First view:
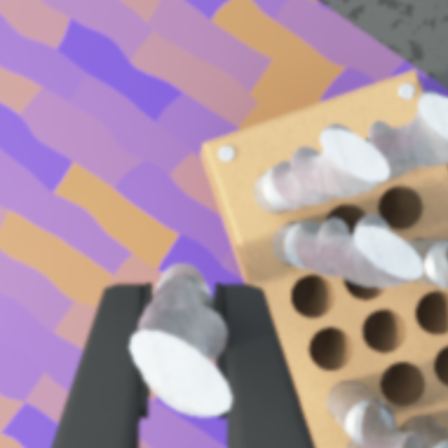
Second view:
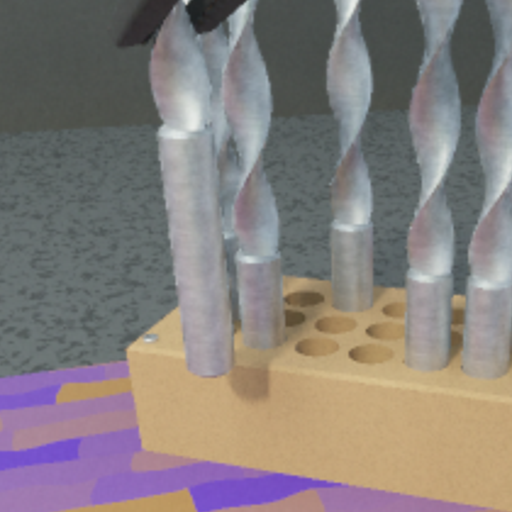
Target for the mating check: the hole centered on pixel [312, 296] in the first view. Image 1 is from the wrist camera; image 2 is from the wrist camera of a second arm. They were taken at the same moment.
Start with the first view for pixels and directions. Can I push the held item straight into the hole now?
No. Move the held item 39 mm right and 4 mm down in the image. Then push it straight in.
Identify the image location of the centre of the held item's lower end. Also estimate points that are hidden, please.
(182, 285)
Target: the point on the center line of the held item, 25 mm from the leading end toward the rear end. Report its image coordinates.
(182, 291)
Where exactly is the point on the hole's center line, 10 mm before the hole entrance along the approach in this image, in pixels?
(318, 299)
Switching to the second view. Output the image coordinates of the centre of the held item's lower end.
(211, 369)
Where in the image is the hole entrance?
(316, 346)
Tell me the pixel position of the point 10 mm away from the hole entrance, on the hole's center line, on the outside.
(315, 314)
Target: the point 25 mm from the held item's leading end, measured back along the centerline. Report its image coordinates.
(201, 277)
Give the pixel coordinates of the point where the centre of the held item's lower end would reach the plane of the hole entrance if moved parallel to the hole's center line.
(214, 393)
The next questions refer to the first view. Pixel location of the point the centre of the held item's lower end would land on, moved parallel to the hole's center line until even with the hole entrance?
(182, 283)
